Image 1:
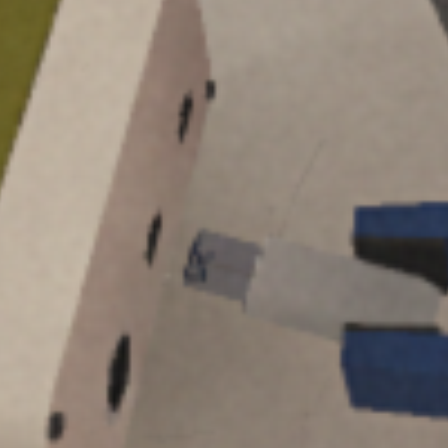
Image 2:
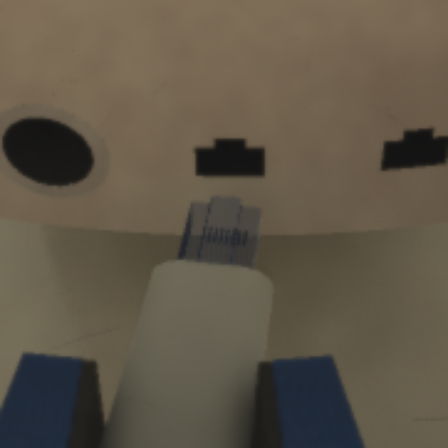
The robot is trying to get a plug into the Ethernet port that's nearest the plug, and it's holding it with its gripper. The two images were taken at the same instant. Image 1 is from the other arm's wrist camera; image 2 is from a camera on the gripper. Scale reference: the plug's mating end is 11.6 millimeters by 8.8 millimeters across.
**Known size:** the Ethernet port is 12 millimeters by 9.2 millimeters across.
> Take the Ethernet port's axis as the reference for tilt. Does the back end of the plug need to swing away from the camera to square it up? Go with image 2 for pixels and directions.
No
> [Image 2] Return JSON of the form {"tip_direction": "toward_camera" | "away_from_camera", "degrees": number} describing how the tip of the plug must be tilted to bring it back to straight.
{"tip_direction": "away_from_camera", "degrees": 6}
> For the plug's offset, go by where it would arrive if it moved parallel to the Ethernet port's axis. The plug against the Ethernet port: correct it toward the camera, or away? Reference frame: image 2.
toward the camera
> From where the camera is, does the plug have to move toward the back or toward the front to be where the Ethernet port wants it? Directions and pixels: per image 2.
front
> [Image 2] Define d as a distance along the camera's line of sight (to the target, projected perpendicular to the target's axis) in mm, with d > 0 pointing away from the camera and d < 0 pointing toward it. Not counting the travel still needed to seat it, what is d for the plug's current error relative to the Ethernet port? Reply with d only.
5.8
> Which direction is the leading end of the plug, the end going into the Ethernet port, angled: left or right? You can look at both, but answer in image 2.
right
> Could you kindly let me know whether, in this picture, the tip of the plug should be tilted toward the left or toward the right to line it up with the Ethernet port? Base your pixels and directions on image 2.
The tip should be tilted toward the left.
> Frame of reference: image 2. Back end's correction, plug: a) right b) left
a
